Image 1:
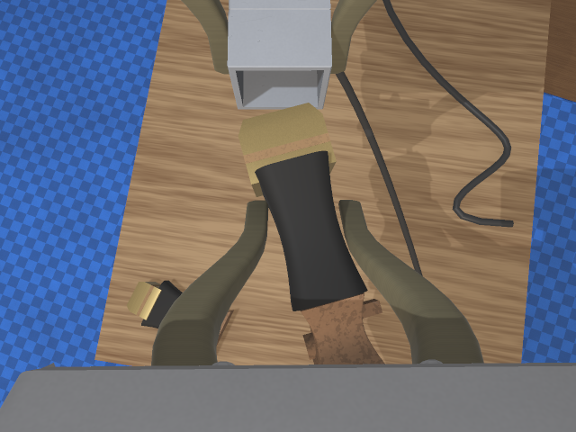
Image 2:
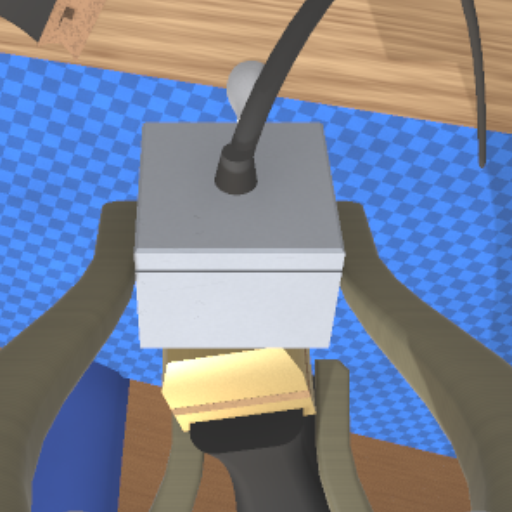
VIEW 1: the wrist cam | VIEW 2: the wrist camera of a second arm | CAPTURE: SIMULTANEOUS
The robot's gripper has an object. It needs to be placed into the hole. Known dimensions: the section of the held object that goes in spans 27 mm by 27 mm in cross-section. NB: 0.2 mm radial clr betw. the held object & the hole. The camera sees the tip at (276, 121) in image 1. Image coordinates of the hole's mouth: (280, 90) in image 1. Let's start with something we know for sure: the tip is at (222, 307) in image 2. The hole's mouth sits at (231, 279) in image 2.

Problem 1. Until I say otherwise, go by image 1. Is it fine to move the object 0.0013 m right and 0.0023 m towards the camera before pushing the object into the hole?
No. Swing the object's back end 15° left and 4° towards the camera, pivoting on its tip. Then make that move, and push it straight in.
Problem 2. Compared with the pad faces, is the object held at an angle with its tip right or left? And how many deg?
left, 15°
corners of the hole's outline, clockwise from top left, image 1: (235, 70), (324, 70), (317, 107), (243, 107)
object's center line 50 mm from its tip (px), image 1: (316, 264)
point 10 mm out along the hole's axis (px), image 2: (229, 315)
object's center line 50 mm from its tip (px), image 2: (272, 429)
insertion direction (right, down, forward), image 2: [0.00, -0.72, -0.70]
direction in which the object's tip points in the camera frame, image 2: [-0.26, -0.64, -0.72]
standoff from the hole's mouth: 0.0102 m
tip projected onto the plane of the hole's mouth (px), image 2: (223, 270)
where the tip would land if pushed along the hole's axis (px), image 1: (276, 93)
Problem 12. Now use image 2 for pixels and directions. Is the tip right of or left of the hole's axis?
left
